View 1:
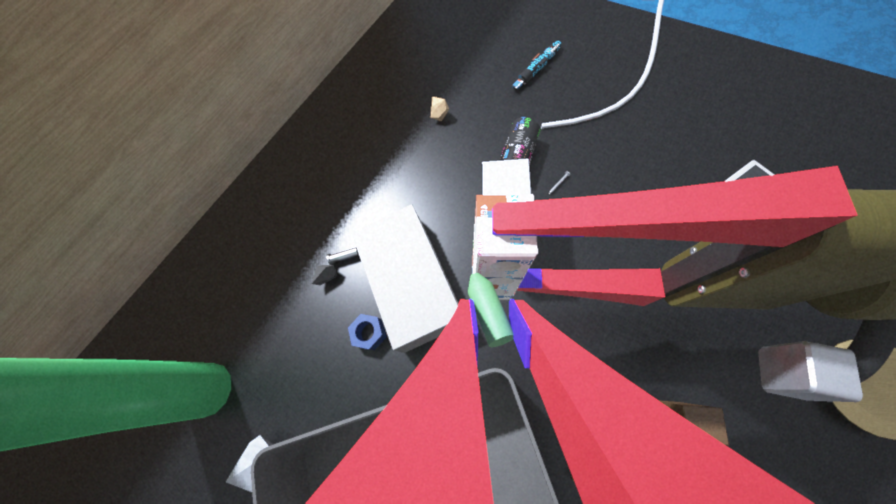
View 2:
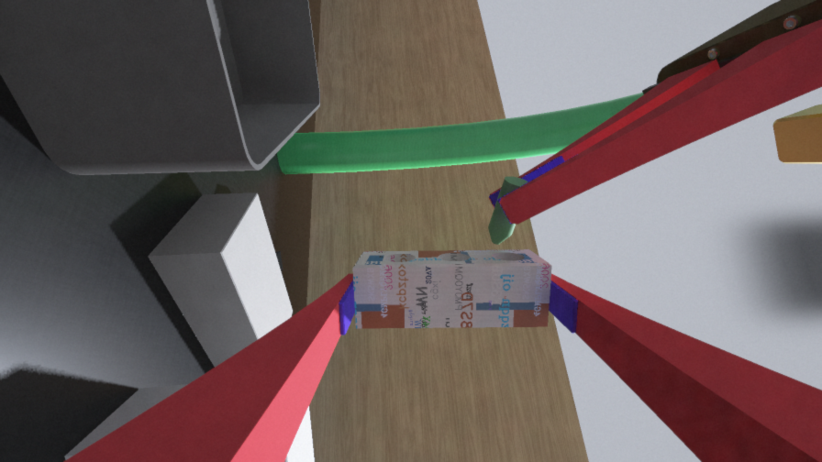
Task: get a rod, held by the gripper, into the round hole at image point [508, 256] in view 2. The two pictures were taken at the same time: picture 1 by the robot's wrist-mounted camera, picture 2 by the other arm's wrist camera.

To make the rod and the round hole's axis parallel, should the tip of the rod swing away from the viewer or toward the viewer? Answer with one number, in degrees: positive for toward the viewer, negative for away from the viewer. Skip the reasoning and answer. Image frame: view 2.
17
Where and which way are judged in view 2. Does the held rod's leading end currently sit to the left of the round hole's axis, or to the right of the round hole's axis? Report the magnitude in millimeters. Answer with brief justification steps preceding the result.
Tip at (495, 242), round hole at (508, 256)
Gap along the axis ≈ 3.7 mm
Pushed straight in, it lands at (495, 249)
Its miss has a component of 12.9 px to the left
Scale that way ≈ 2.03 px/mm
Offset = 12.9 / 2.03 = 6.4 mm
Answer: Left, 6.4 mm
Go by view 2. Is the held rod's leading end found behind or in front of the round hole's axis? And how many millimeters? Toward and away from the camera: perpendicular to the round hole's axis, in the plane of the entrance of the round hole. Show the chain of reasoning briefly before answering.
View 2: tip at (495, 242), round hole at (508, 256)
View 1: tip at (474, 275), round hole at (505, 266)
Let g be the gap along the axis, d the offset away from view 2's camera, and s the offset to the right in view 2
s ≈ -6.4 mm
In view 2 it looks 7.1 mm out along the axis: 0.97 g + 0.26 d + 0.01 s = 7.1
In view 1 it looks -15.2 mm across the axis (right is positive): -0.92 d + 0.38 s = -15.2
Solving: g = 3.7 mm, d = 13.9 mm
Answer: Behind, 13.9 mm
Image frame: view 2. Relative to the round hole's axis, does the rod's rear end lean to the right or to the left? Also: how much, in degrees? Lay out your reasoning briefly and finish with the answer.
Tip at (495, 242)
30 mm back along its center line: (514, 191)
If it were straight, that would be at (497, 185)
The difference has a component of 16.6 px to the right
At about 2.08 px/mm, that's 16.6 / 2.08 = 8.0 mm
Its rear end leans asin(8.0 / 30) = 15° that way, so its tip points to the left
Answer: Right, 15°
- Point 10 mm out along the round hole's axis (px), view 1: (506, 286)
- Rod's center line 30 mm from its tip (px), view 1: (497, 330)
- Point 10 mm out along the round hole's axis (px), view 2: (508, 236)
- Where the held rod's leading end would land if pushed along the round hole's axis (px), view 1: (474, 268)
